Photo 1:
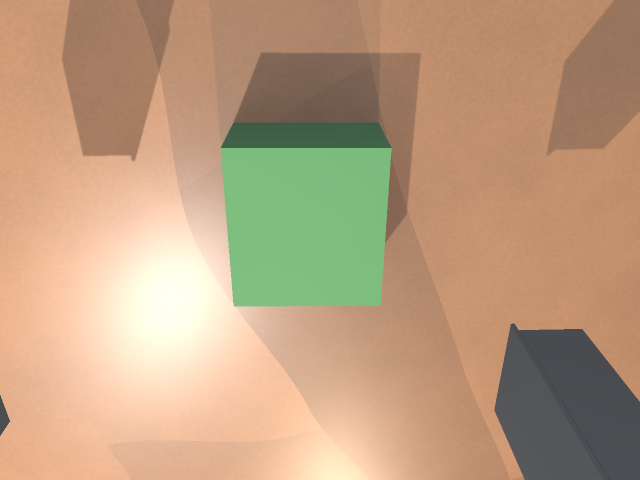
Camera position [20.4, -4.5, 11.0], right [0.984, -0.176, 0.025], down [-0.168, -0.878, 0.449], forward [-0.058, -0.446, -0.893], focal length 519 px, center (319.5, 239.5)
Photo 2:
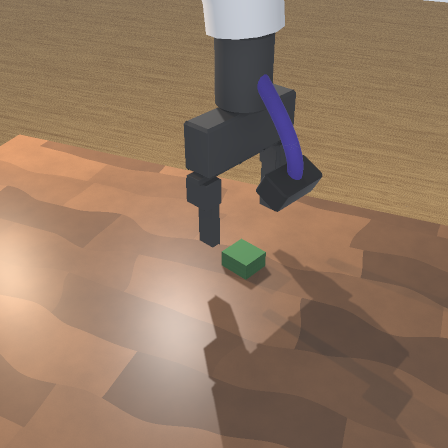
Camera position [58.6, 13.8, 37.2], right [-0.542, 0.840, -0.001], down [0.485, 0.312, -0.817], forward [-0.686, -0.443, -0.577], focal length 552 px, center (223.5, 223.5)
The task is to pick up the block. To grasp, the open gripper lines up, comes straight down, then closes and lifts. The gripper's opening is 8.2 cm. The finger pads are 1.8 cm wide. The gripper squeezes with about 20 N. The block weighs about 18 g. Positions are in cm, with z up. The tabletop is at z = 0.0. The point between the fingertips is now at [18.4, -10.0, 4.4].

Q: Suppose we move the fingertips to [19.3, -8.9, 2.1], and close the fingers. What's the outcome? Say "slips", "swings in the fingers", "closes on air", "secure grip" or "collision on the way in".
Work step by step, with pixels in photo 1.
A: Open fingertips: [76, 244] and [504, 237]
Their height above the table: 2.1 cm
Way in: clear.
Between the pads: nothing. They close 0.2 cm short of it.
Answer: closes on air
